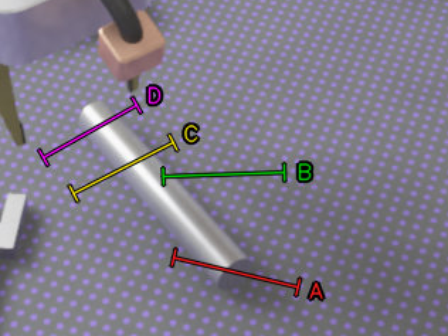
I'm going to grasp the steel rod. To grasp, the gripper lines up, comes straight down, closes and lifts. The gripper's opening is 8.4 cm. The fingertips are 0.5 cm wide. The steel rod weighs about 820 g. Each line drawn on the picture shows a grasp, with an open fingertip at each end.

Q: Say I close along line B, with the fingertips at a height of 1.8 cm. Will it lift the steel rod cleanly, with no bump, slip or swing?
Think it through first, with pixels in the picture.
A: Open fingertips: (163, 176) and (284, 172)
Way in: a finger hits the steel rod at (155, 169).
Answer: No
